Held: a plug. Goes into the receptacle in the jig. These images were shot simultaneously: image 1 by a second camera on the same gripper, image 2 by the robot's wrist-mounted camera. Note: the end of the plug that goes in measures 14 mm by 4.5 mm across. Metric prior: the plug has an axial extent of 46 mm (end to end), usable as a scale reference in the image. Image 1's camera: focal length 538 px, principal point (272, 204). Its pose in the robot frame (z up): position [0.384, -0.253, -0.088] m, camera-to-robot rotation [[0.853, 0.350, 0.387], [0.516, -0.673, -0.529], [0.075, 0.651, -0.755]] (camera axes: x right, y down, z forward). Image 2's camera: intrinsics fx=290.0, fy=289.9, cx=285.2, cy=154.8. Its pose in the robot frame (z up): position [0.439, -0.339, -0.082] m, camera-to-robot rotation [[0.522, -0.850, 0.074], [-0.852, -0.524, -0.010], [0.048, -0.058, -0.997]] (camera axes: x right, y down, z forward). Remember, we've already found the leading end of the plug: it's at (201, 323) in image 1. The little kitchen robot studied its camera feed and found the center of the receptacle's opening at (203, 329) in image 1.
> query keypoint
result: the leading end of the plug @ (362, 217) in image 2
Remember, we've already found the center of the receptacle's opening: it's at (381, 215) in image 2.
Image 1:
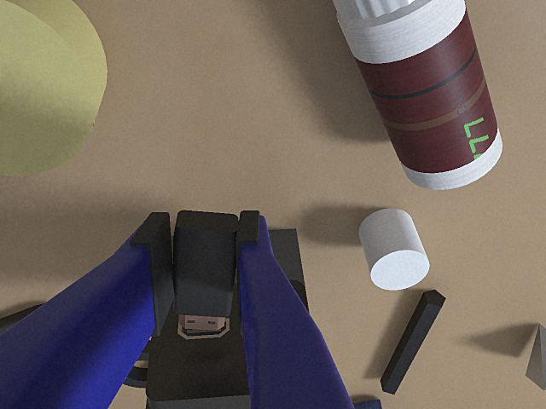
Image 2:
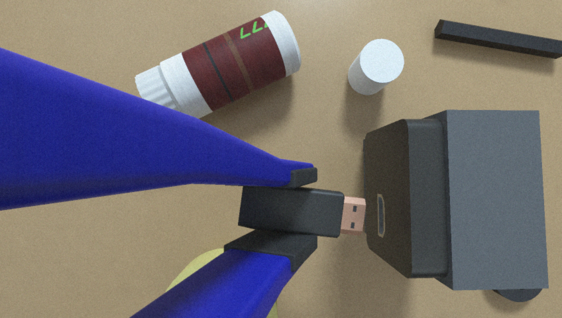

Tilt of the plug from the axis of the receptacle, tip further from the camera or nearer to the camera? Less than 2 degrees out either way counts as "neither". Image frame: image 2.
Further

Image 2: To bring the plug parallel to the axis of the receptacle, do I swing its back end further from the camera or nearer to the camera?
Further

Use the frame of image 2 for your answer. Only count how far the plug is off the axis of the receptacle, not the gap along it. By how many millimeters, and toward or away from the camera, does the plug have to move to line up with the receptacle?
5 mm away from the camera.

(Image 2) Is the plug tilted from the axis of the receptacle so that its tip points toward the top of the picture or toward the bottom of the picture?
Down

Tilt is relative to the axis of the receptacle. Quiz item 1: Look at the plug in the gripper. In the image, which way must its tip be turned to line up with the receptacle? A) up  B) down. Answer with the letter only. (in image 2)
A
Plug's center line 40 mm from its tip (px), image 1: (206, 237)
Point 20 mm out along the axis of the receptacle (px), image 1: (197, 289)
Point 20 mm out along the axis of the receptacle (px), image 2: (331, 216)
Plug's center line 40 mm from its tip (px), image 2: (257, 205)
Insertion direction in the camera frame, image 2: [1.00, 0.00, 0.05]
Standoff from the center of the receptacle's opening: 9 mm
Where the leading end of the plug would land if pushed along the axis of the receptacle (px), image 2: (385, 216)
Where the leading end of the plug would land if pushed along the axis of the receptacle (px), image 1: (204, 340)

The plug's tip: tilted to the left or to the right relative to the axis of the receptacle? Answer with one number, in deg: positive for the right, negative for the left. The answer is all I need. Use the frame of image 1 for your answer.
-7
